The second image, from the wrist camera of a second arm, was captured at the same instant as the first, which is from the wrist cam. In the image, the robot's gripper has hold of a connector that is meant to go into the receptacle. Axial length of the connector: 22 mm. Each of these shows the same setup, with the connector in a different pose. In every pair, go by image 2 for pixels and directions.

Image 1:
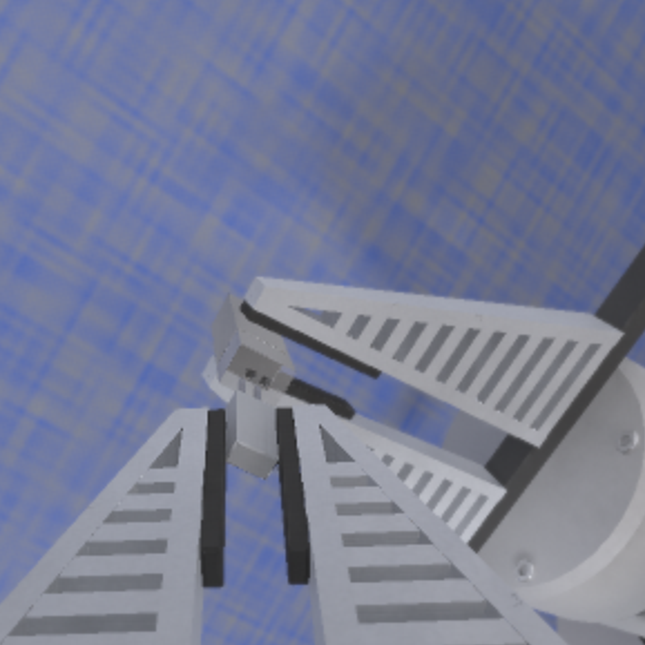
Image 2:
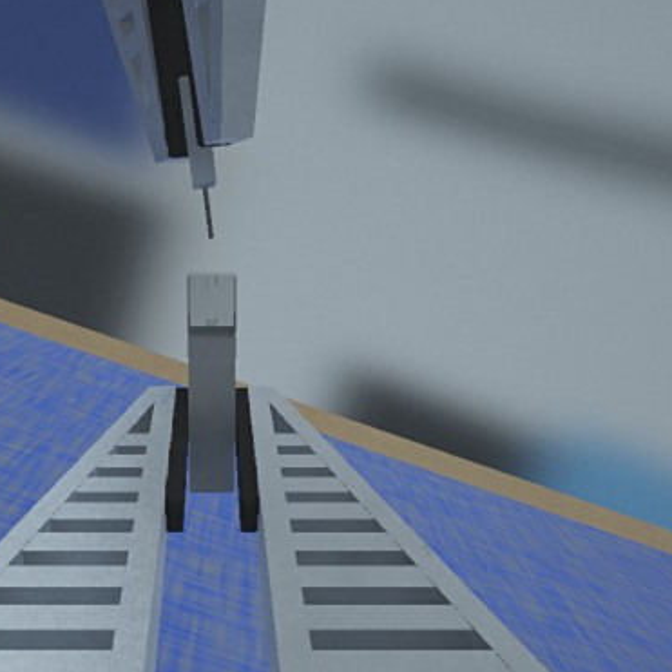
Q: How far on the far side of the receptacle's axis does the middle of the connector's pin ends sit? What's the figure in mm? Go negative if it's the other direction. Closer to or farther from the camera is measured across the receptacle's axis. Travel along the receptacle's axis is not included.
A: 1.9
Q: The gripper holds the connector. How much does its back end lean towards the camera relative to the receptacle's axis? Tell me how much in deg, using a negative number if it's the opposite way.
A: 0
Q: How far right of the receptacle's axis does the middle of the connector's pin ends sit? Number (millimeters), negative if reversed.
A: -0.1

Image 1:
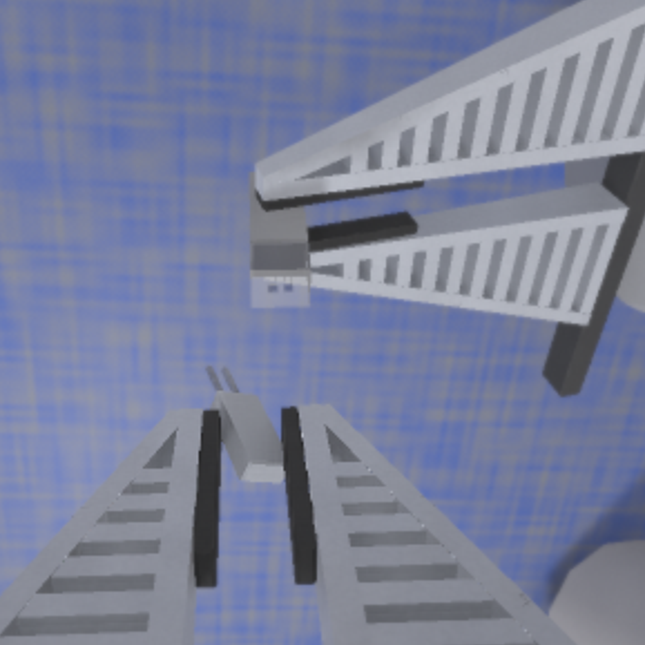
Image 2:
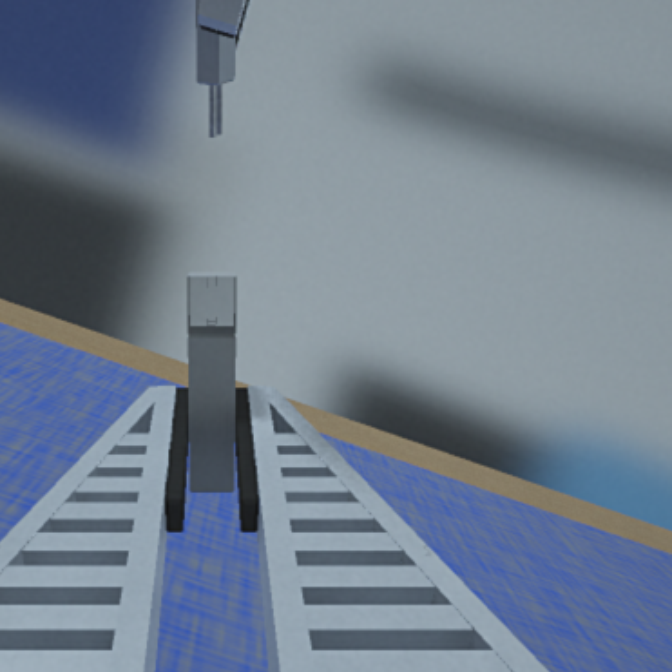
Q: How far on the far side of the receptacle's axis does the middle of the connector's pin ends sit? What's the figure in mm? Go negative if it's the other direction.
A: 9.9
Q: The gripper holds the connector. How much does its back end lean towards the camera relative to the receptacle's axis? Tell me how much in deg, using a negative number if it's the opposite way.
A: 18
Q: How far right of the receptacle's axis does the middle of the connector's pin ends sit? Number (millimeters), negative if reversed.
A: 0.6

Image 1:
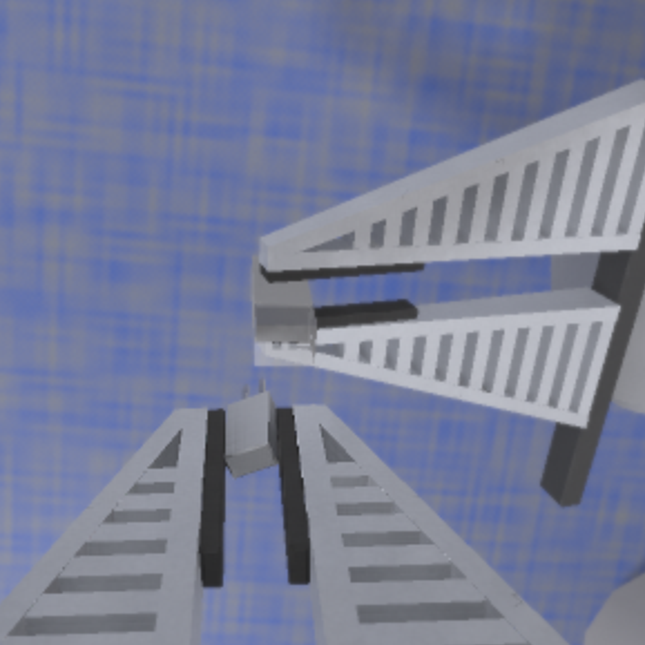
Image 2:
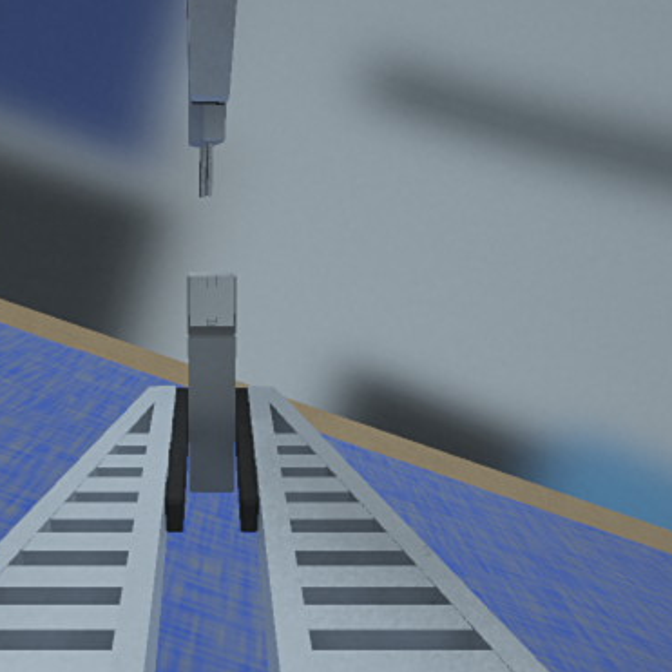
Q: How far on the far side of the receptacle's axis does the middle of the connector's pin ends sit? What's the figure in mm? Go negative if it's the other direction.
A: 5.1
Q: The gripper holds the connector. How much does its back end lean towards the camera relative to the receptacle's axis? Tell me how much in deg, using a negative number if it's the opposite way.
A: -2
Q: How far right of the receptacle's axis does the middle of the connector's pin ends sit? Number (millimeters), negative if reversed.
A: -0.9
